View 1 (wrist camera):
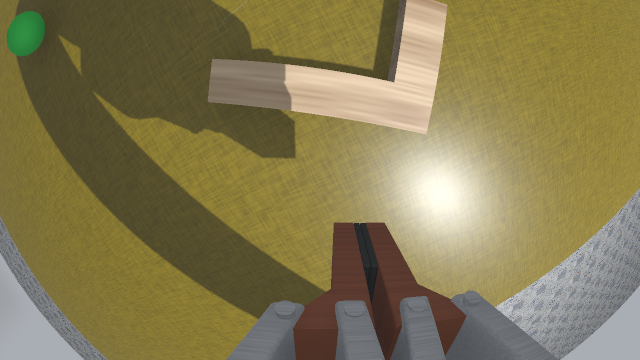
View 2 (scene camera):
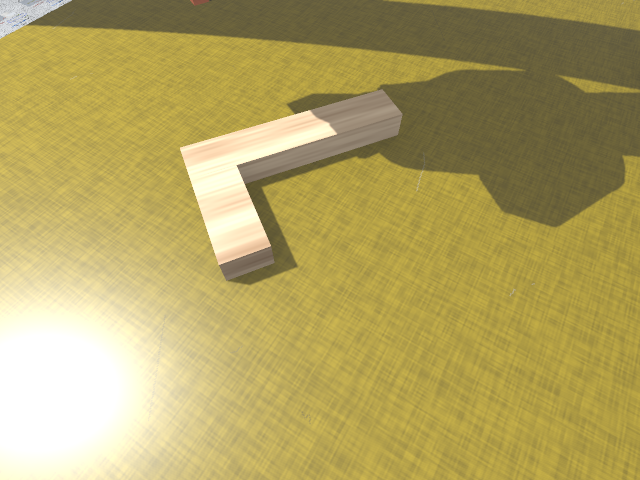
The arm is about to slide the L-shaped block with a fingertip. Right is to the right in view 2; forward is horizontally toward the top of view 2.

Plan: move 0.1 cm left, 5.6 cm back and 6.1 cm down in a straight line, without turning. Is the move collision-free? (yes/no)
no
